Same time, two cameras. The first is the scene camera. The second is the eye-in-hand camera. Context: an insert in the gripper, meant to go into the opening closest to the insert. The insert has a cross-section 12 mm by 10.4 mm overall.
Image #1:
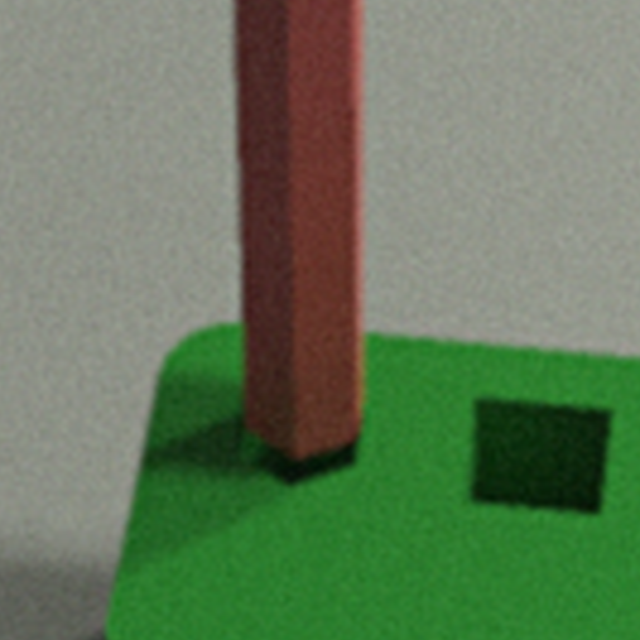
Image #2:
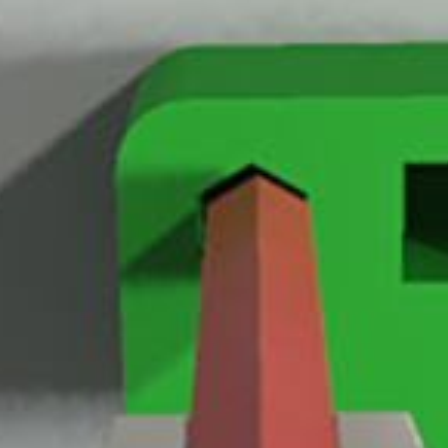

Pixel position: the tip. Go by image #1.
(304, 409)
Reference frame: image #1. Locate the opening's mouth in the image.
(298, 432)
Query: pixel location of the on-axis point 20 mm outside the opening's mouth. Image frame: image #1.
(296, 286)
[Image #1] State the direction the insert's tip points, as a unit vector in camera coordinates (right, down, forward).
[0.01, 0.74, 0.67]
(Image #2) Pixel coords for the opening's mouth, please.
(252, 225)
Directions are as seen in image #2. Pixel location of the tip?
(258, 232)
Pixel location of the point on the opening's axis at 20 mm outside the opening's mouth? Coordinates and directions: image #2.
(252, 272)
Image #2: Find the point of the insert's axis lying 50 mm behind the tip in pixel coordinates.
(260, 375)
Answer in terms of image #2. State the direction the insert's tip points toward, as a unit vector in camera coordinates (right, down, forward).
[-0.01, -0.35, 0.94]
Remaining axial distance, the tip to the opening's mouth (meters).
0.0034 m
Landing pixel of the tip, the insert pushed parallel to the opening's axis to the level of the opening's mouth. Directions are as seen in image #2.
(258, 225)
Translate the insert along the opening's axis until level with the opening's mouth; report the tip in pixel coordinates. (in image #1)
(305, 433)
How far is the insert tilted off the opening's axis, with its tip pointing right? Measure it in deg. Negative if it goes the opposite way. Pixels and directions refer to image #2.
0
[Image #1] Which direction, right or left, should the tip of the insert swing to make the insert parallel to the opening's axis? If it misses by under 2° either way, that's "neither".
neither
